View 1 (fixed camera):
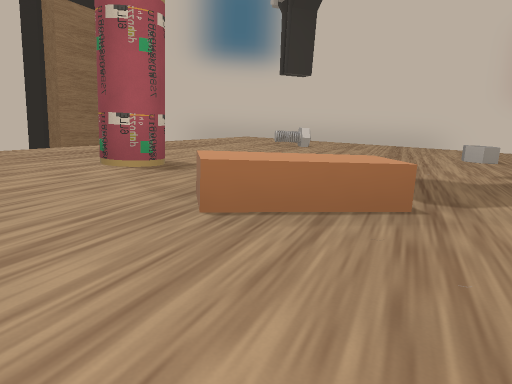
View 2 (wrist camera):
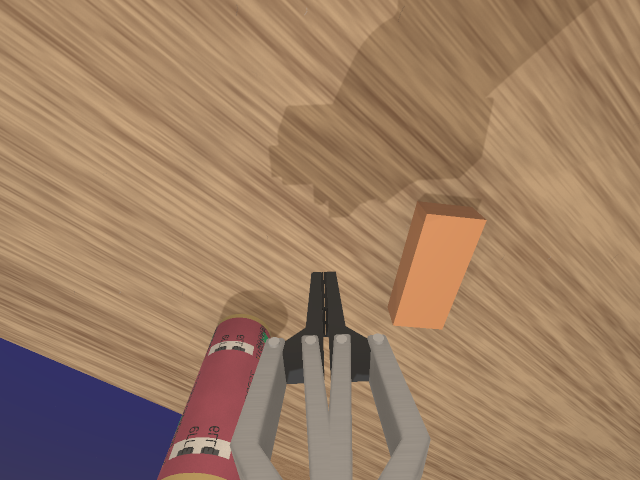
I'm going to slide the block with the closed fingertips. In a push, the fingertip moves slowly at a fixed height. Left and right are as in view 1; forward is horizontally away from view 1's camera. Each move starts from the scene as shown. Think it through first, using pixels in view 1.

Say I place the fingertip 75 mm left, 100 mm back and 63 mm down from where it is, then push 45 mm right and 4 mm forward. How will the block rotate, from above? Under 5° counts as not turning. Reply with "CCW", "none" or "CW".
Center of mass: (299, 179)
Path: (158, 176) to (248, 178)
The line of the push goes through the center of mass.
That leaves almost no lever to turn it.
Answer: none

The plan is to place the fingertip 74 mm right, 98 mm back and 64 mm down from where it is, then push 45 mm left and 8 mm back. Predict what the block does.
Center of mass: (299, 179)
Path: (453, 190) to (368, 189)
Looking along the push, its line passes 20 mm left of the center of mass.
Pushing on the left turns it clockwise.
Answer: It slides, and turns clockwise by about 10° (seen from above).

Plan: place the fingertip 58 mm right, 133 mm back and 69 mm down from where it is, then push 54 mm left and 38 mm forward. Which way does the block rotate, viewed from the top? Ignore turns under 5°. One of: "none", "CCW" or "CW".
Center of mass: (299, 179)
Path: (455, 217) to (313, 193)
Looking along the push, its line passes 2 mm right of the center of mass.
The fingertip meets that side 44° from head-on, so it slides along it, and the force ends up right of the center of mass.
That turns it counterclockwise.
Answer: CCW

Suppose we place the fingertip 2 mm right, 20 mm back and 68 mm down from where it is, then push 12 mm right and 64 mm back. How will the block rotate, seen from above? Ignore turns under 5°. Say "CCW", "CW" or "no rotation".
Center of mass: (299, 179)
Path: (294, 171) to (329, 189)
Looking along the push, its line passes 19 mm left of the center of mass.
Pushing on the left turns it clockwise.
Answer: CW

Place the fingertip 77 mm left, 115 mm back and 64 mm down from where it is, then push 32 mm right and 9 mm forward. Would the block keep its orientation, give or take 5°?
Center of mass: (299, 179)
Path: (144, 184) to (215, 183)
Looking along the push, its line passes 1 mm right of the center of mass.
That leaves almost no lever to turn it.
Answer: Yes
